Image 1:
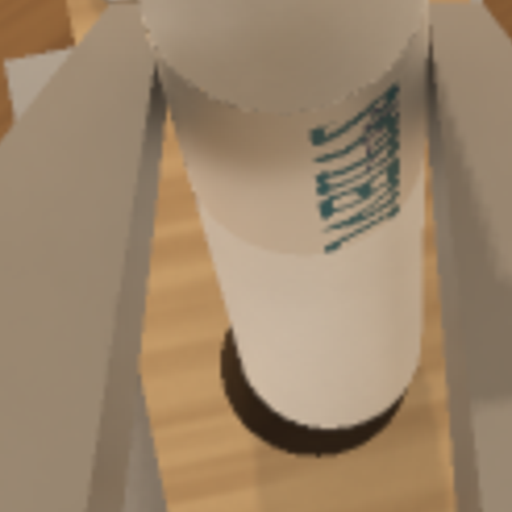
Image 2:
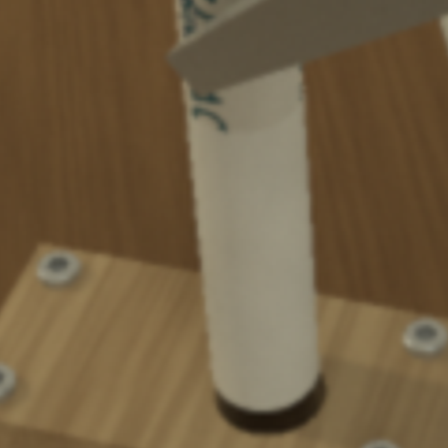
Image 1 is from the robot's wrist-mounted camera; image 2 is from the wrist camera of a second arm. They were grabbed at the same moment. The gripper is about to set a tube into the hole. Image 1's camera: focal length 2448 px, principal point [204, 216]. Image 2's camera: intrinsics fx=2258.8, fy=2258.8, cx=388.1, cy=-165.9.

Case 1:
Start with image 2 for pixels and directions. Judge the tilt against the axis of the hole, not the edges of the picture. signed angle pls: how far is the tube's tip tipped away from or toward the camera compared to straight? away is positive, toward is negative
+2°
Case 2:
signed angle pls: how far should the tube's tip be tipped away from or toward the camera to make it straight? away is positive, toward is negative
-2°
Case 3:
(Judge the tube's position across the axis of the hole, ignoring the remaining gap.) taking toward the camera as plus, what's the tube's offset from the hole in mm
-1.8 mm
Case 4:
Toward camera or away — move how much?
1.8 mm toward the camera.
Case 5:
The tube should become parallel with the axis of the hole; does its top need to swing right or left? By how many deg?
0°
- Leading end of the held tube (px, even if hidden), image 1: [330, 341]
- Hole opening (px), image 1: [315, 363]
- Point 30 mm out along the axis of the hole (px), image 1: [314, 258]
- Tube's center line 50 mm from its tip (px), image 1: [305, 154]
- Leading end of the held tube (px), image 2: [265, 373]
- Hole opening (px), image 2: [270, 392]
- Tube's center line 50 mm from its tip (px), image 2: [245, 111]
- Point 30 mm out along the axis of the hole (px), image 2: [258, 236]
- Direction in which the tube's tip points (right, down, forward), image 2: [0.02, 0.82, 0.58]
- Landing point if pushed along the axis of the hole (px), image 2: [266, 383]
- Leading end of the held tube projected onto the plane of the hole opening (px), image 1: [330, 347]
